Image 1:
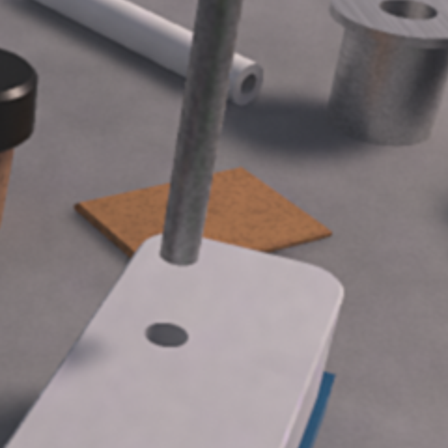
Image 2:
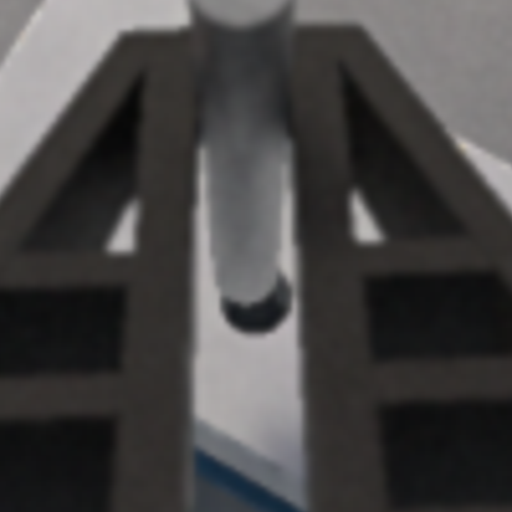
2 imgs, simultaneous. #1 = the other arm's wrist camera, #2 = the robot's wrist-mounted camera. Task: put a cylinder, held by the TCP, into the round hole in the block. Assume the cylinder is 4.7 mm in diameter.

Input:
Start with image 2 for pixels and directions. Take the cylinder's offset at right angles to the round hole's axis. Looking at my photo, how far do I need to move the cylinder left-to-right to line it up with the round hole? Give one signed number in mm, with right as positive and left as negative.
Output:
+1 mm
